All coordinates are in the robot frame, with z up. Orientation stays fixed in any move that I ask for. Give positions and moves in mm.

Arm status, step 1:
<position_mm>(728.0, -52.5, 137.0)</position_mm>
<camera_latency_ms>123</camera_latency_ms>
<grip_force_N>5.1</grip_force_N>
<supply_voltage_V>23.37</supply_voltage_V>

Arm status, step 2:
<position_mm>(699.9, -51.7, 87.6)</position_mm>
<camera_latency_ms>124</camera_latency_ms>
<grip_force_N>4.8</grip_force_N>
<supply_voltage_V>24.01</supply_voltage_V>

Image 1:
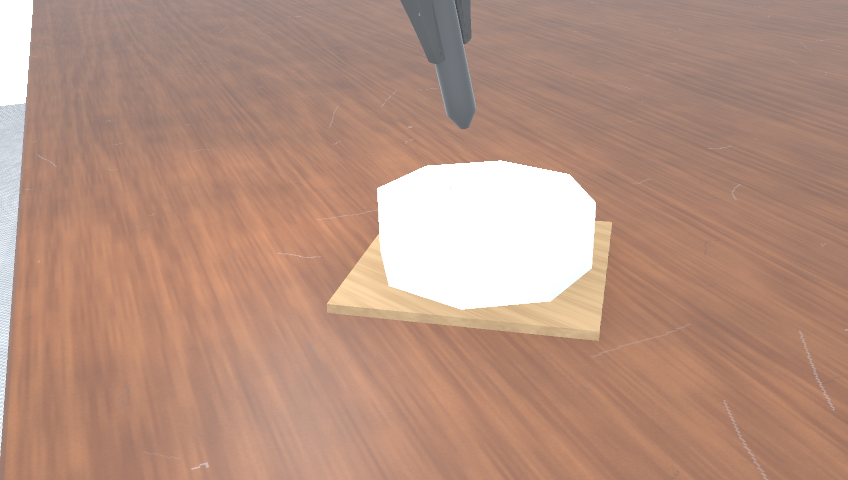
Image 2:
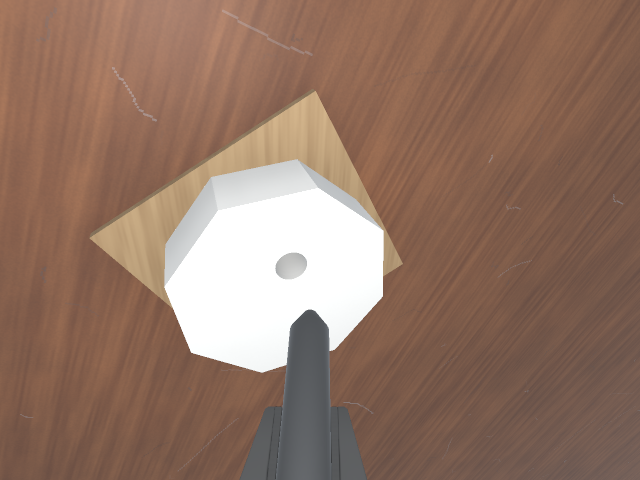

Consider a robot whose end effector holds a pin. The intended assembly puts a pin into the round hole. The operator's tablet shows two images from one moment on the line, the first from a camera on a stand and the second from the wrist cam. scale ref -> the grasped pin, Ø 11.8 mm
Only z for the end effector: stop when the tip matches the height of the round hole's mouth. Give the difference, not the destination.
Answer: (0.0, 0.0, -25.6)
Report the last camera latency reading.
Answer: 124 ms
